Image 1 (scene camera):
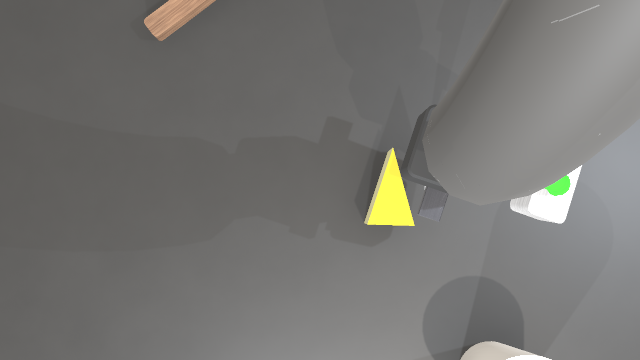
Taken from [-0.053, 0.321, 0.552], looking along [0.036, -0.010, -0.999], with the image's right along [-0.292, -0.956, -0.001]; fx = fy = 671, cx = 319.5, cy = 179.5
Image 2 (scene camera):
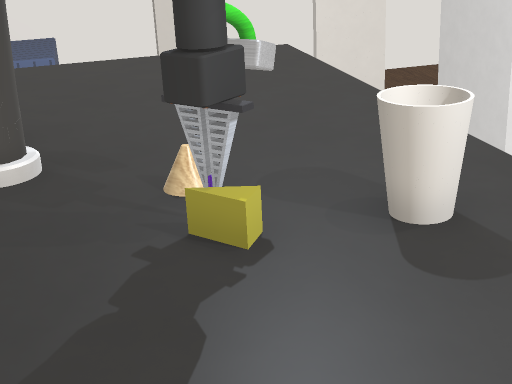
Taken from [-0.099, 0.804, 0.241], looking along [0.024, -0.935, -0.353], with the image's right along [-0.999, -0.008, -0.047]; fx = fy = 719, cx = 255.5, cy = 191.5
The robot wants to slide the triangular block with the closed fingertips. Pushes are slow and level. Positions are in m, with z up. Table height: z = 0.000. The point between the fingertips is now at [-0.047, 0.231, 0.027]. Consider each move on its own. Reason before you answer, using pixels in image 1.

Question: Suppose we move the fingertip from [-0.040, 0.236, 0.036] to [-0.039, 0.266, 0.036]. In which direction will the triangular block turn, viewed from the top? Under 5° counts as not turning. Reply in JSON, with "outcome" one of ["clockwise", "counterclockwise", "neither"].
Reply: Center of mass: [389, 199]
Path: [422, 157] to [384, 167]
Looking along the push, its line passes 0.025 m right of the center of mass.
Pushing on the right turns it counterclockwise.
Answer: {"outcome": "counterclockwise"}

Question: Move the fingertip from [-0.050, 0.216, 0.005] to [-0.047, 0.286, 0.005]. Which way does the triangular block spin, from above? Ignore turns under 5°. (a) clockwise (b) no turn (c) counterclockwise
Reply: Center of mass: [389, 199]
Path: [443, 163] to [360, 186]
Looking along the push, its line passes 0.016 m right of the center of mass.
Pushing on the right turns it counterclockwise.
Answer: c

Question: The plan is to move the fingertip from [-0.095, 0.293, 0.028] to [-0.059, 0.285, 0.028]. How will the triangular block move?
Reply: Center of mass: [389, 199]
Path: [371, 246] to [367, 198]
Looking along the push, its line passes 0.017 m left of the center of mass.
Pushing on the left turns it clockwise.
Answer: It slides, and turns clockwise by about 50° (seen from above).

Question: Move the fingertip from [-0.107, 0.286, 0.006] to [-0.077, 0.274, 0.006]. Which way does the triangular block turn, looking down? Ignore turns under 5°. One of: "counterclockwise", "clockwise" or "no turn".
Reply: Center of mass: [389, 199]
Path: [381, 256] to [385, 216]
The line of the push goes through the center of mass.
That leaves almost no lever to turn it.
Answer: no turn
